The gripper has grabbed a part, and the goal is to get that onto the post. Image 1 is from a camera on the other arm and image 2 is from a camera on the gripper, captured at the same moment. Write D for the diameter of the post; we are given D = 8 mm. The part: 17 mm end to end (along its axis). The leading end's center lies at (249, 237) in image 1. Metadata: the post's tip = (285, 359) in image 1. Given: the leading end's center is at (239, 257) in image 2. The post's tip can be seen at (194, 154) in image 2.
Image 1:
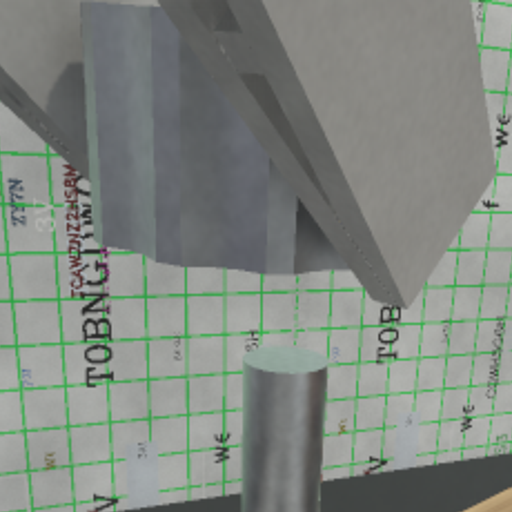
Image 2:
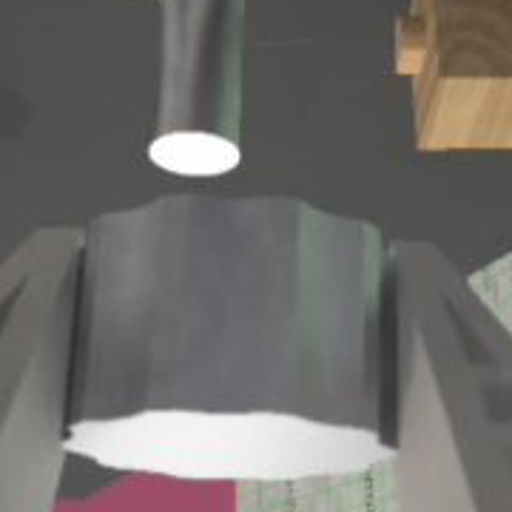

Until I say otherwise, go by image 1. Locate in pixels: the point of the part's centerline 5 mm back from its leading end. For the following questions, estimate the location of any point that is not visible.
(250, 179)
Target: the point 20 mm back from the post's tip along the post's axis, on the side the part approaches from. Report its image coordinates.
(294, 125)
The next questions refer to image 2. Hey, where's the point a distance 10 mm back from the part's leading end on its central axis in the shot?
(233, 366)
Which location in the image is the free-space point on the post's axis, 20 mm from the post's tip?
(182, 364)
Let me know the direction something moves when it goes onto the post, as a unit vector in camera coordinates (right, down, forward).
[0.01, -0.93, 0.37]
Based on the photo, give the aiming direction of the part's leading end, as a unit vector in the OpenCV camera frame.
[0.02, -0.93, 0.36]
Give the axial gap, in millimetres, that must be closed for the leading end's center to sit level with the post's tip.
10.3 mm
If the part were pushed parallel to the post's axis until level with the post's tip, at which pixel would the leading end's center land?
(243, 153)
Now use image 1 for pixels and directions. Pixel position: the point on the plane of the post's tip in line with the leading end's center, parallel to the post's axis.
(247, 348)
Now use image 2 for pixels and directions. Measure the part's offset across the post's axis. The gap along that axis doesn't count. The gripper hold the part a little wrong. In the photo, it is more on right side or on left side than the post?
Right side
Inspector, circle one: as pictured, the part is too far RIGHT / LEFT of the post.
Right
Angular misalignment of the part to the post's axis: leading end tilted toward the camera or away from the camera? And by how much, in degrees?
0°
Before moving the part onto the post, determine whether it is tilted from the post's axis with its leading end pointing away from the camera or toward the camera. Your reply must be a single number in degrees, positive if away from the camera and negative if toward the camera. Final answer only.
0
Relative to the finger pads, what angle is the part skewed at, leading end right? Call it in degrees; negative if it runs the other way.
1
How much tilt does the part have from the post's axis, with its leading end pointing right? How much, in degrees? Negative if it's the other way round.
1
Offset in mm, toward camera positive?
0.9 mm
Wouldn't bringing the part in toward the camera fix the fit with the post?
No
